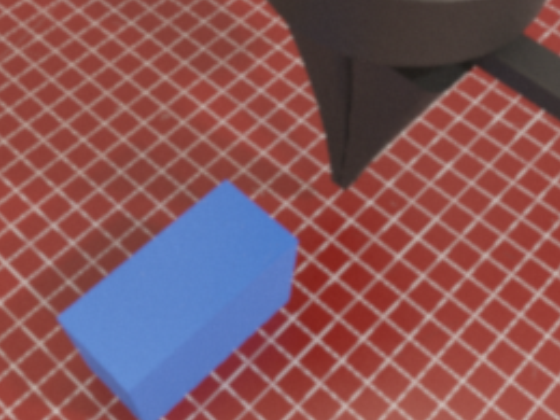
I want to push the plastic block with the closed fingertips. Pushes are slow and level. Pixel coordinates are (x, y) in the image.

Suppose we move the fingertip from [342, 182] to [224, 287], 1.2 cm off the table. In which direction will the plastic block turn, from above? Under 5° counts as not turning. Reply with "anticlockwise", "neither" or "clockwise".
neither
